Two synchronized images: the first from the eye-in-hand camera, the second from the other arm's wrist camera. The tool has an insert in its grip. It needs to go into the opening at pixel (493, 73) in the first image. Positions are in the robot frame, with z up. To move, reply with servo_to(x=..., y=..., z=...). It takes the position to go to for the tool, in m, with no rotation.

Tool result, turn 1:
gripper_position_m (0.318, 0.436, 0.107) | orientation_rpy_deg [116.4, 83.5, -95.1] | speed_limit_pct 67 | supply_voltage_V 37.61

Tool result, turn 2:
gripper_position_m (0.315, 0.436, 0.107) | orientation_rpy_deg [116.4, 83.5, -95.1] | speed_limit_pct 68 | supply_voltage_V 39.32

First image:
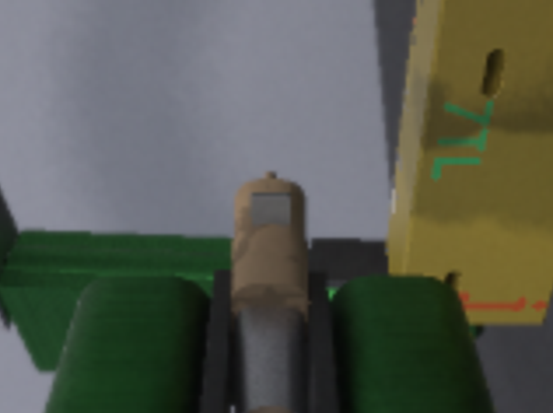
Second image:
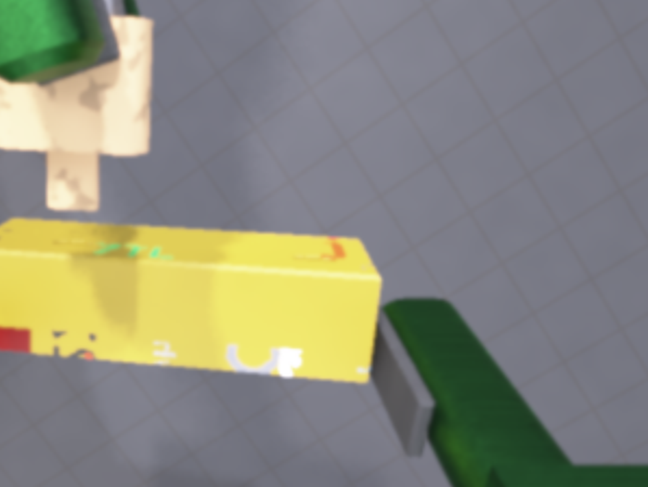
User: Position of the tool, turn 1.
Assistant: (0.318, 0.436, 0.107)

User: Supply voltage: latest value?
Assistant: 39.32 V
